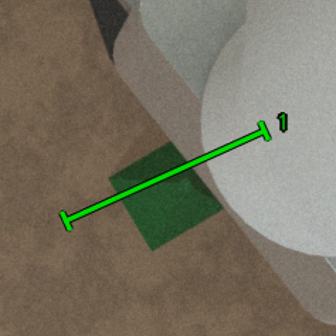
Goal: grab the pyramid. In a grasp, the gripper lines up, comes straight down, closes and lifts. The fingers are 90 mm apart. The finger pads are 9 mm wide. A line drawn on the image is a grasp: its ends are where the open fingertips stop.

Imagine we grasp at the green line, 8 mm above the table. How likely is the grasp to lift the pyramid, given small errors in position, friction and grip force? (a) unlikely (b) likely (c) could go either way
b
